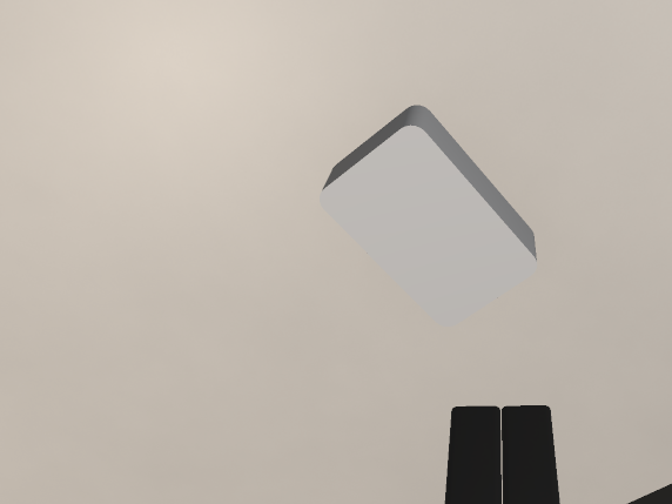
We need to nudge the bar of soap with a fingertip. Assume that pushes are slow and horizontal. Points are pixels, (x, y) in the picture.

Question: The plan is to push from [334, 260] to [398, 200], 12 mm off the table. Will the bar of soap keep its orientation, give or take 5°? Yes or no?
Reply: No
